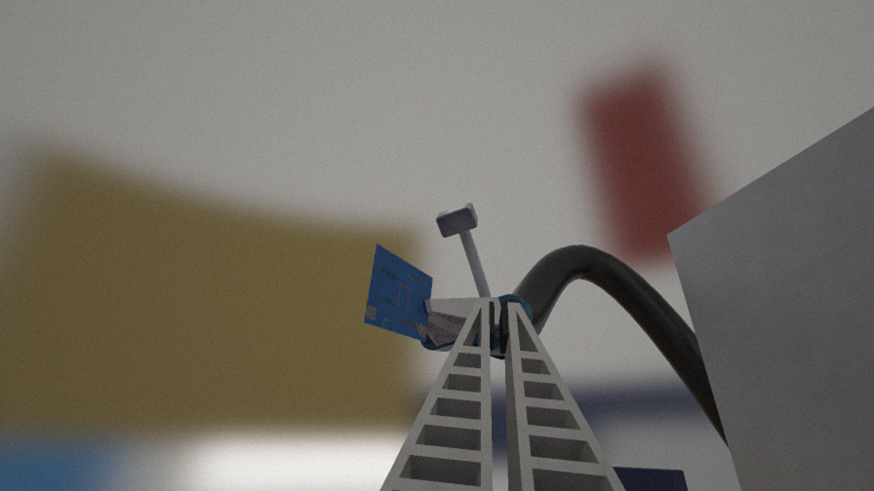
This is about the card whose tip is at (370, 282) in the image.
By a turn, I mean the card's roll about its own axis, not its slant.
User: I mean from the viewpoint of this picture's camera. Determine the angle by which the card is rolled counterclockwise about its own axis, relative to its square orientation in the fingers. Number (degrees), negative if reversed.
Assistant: -18
